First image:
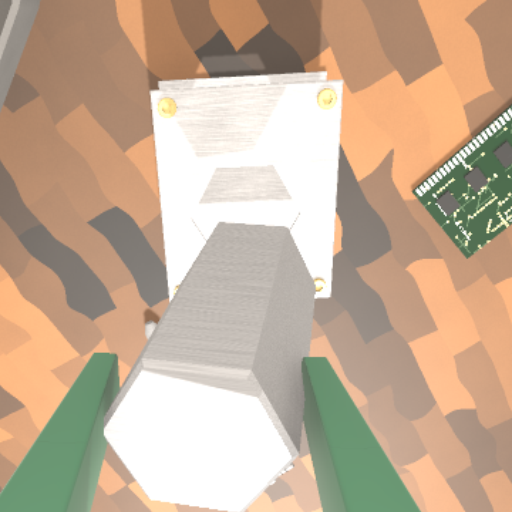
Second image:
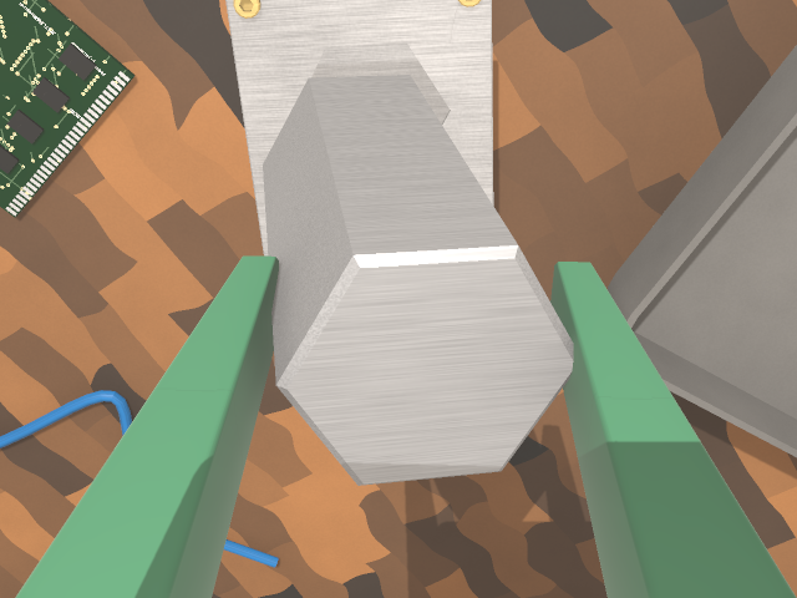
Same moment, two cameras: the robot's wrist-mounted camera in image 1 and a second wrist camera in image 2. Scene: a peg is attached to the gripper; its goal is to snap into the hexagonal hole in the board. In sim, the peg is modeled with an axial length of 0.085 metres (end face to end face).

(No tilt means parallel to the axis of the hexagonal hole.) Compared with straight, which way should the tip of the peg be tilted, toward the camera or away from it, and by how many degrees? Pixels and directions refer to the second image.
Toward the camera, 3°
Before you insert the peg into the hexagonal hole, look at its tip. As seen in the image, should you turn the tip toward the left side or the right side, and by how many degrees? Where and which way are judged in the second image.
The right side, 10 degrees
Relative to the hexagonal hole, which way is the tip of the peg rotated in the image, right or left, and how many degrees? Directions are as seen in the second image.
Left, 10 degrees
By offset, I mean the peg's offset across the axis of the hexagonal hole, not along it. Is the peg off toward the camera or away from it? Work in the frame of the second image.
toward
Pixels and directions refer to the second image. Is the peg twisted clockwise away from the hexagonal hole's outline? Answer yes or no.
Yes
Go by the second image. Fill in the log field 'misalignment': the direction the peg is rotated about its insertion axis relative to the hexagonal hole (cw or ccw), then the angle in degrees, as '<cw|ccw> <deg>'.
cw 4
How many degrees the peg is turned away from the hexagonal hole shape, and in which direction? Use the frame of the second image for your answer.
4° clockwise
